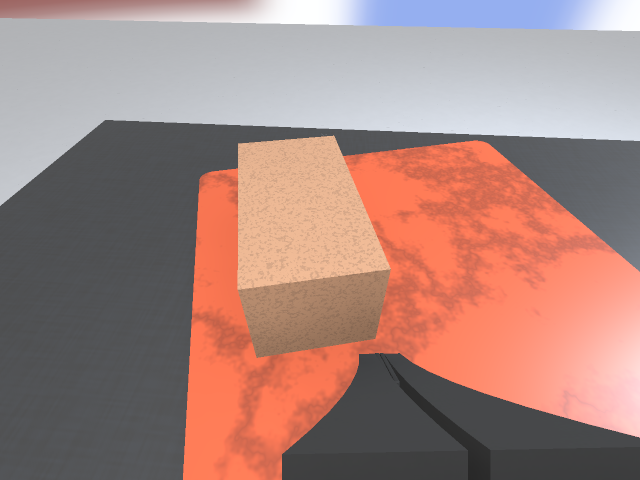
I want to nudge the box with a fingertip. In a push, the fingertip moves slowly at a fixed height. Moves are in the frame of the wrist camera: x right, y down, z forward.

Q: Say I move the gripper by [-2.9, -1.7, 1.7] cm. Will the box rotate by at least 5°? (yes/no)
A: yes
